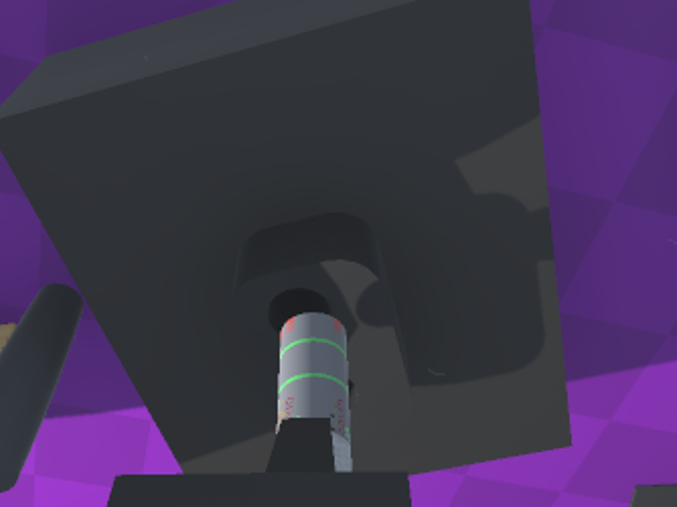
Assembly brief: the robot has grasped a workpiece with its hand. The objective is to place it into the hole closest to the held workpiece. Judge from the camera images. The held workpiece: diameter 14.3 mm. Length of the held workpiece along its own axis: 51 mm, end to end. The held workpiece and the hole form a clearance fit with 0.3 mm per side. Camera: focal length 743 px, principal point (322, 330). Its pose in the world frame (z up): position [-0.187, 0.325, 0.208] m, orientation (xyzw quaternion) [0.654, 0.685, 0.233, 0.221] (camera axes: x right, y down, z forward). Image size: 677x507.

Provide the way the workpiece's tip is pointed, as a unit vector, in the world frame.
[-0.17, -0.01, -0.99]
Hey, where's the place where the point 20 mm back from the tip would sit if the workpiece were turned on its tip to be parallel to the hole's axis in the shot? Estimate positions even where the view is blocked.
(312, 395)
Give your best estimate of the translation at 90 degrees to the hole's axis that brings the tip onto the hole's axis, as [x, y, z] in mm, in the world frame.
[1.9, -3.2, 0.0]
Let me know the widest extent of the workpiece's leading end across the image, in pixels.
65 px
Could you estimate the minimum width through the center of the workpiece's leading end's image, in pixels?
44 px
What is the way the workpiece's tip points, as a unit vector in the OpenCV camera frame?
[-0.01, -0.73, 0.68]
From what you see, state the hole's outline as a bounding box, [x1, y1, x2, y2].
[267, 288, 331, 339]
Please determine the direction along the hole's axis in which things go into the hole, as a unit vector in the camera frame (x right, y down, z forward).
[0.00, -0.61, 0.79]
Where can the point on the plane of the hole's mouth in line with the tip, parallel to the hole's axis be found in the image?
(313, 308)
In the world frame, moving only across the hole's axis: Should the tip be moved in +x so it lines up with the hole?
yes
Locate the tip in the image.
(313, 334)
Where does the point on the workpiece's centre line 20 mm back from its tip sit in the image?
(313, 407)
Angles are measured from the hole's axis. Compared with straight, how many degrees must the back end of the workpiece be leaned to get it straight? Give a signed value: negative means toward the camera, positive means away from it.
-10°
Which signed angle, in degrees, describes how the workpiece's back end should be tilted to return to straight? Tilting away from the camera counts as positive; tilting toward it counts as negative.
-10°
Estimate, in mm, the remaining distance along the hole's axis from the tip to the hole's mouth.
9.5 mm
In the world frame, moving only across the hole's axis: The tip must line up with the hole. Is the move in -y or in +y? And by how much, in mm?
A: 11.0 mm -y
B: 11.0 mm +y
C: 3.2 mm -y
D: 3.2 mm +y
C
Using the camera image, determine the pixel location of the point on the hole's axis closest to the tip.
(298, 340)
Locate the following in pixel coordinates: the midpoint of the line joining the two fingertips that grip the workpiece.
(308, 468)
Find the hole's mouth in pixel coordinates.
(299, 314)
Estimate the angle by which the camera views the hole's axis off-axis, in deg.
36°
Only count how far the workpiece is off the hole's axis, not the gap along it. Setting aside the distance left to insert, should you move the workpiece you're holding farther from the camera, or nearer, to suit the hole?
Farther
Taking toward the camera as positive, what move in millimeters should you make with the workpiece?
-1.8 mm
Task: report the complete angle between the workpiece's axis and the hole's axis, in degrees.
10°
